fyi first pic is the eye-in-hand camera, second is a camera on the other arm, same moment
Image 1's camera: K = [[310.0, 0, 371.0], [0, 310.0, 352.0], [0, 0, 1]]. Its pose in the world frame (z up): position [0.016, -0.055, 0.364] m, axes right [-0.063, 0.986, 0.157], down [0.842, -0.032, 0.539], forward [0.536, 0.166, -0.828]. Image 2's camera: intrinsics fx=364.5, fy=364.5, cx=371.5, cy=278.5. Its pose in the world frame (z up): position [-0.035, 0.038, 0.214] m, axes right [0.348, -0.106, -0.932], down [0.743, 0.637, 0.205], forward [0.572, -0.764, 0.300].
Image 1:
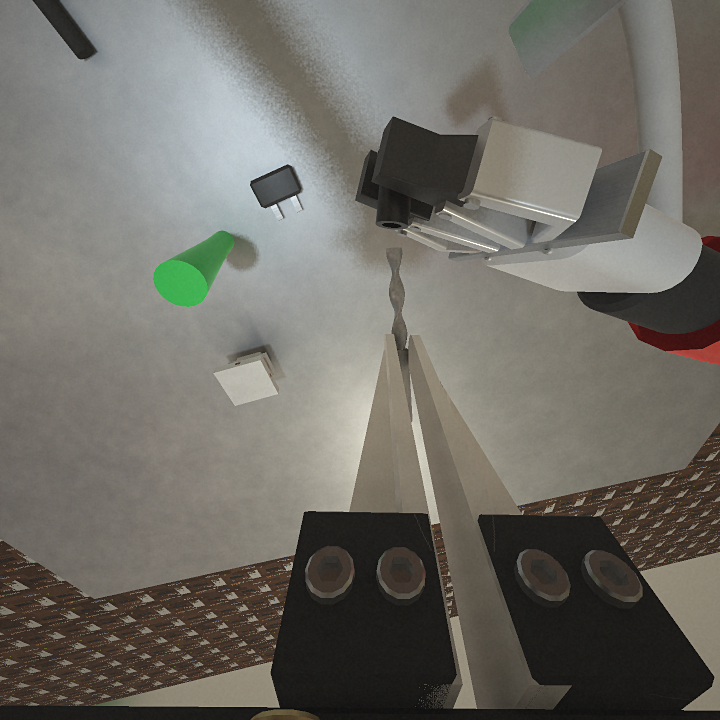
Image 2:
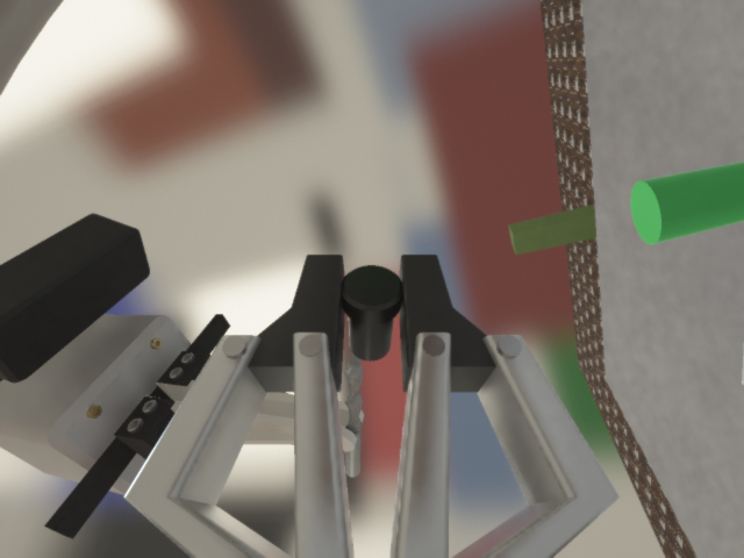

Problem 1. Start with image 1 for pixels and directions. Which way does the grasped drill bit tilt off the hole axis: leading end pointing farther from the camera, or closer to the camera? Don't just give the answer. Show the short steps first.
If it were straight, the grasped drill bit would be seen about 80° from end-on
It's seen about 84° from end-on
Its tail end leans 84 - 80 = 4° farther from the camera, so its leading end points closer to the camera
Answer: closer
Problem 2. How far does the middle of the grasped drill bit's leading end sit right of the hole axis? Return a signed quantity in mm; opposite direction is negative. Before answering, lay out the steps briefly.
Leading end at (393, 247), hole at (391, 225)
Gap along the axis ≈ 8.3 mm
Pushed straight in, it lands at (396, 222)
Its miss has a component of 4.4 px right
Scale that way ≈ 2.88 px/mm
Offset = 4.4 / 2.88 = 1.5 mm
Answer: 1.5
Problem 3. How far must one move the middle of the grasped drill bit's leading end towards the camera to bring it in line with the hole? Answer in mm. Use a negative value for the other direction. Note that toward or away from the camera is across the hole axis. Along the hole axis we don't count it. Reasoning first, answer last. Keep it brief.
Image 1: leading end at (393, 247), hole at (391, 225)
Image 2: leading end at (353, 358), hole at (370, 343)
Let g be the gap along the axis, d the offset away from image 1's camera, and s the offset to the right in image 1
s ≈ 1.5 mm
In image 1 it looks 7.1 mm out along the axis: 0.97 g + 0.23 d = 7.1
In image 2 it looks -4.8 mm across the axis (right is positive): 0.96 d - 0.3 s = -4.8
Solving: g = 8.4 mm, d = -4.5 mm
Answer: -4.5
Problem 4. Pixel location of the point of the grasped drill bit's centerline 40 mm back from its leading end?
(401, 360)
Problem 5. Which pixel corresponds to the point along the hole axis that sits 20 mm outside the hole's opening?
(385, 282)
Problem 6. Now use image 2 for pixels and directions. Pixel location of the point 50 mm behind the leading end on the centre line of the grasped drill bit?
(353, 450)
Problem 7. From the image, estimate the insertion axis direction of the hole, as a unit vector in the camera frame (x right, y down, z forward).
[0.02, -0.70, -0.72]
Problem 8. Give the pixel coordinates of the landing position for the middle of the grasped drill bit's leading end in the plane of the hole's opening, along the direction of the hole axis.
(353, 342)
